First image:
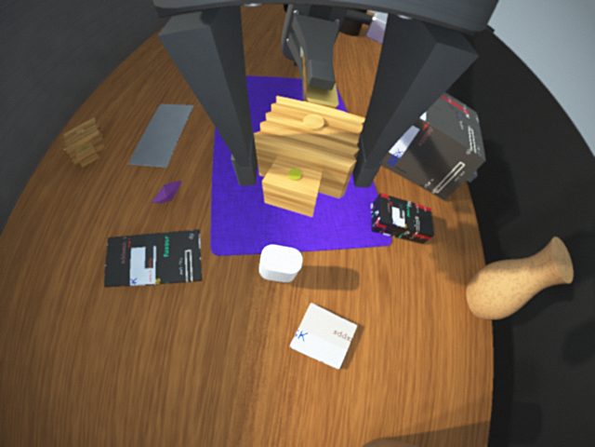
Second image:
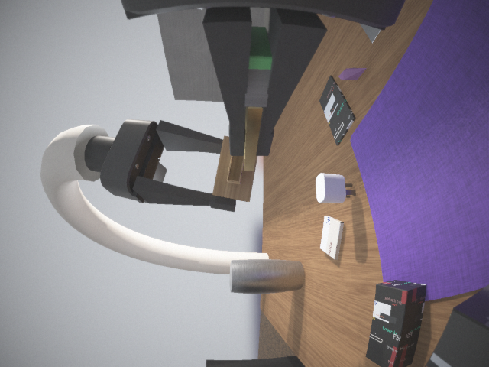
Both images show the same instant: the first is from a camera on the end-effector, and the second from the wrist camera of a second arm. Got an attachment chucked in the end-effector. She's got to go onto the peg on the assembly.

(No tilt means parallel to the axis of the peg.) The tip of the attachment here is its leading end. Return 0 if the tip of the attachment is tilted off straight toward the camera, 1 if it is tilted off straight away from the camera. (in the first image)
1
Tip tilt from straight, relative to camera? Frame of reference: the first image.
6° away from the camera.
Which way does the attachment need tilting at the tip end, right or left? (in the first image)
Left
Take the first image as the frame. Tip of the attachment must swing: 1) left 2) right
1
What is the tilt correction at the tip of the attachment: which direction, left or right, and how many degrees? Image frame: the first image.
Left, 17°
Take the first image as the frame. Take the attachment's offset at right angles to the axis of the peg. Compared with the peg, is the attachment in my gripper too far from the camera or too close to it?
It's too close to the camera.
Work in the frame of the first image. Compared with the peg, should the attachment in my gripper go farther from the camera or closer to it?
It should go farther from the camera.
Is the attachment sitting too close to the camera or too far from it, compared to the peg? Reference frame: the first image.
Too close
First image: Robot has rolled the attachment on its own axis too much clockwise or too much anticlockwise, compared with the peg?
anticlockwise
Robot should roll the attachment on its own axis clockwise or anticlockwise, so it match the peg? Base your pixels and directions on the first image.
clockwise
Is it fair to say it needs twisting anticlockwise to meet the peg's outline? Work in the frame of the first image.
No
